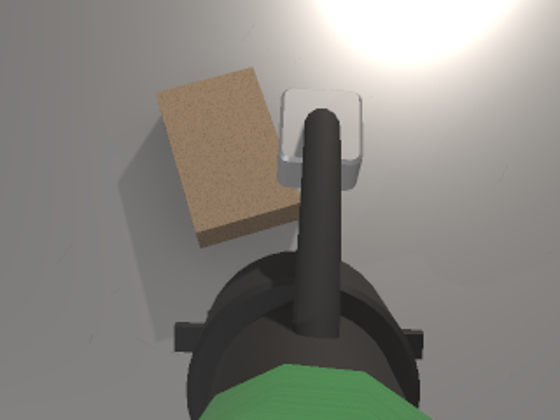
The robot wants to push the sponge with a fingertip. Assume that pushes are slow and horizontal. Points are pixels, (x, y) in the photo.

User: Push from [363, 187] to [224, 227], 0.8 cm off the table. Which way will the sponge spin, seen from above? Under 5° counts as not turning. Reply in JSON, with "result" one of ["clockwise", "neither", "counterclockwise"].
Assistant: {"result": "clockwise"}

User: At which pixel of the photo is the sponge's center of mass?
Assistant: [227, 155]

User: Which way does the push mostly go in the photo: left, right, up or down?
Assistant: left
